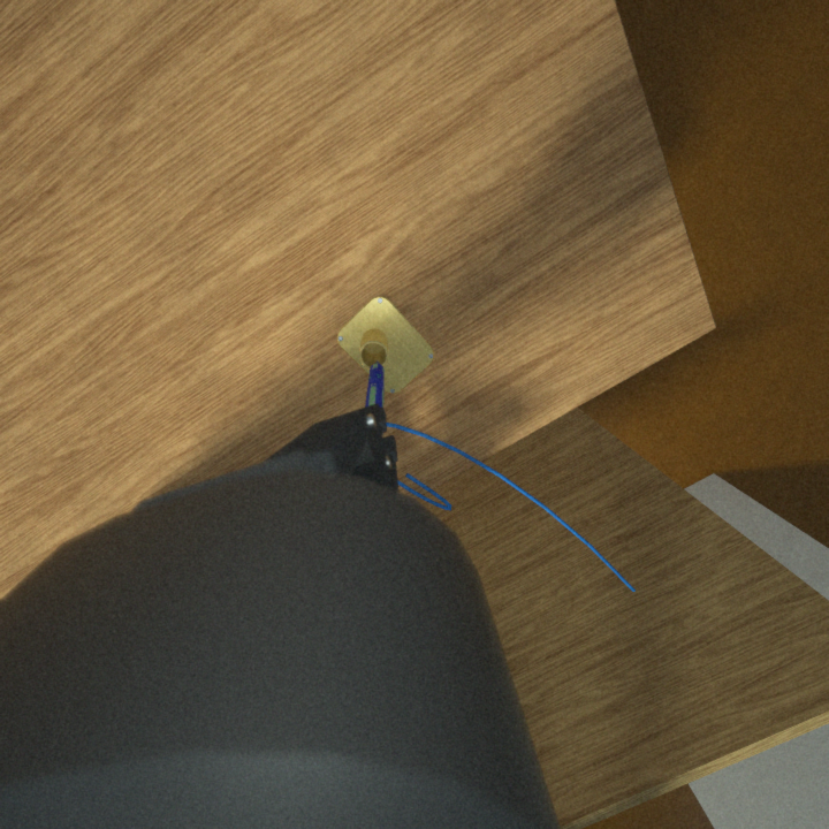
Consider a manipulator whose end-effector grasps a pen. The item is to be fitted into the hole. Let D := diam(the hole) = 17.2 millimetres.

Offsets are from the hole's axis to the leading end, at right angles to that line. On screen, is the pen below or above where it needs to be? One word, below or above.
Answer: below
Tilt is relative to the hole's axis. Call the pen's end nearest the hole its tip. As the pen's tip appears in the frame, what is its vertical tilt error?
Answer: Tip tilted up
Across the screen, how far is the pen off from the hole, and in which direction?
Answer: 2.7 mm to the right
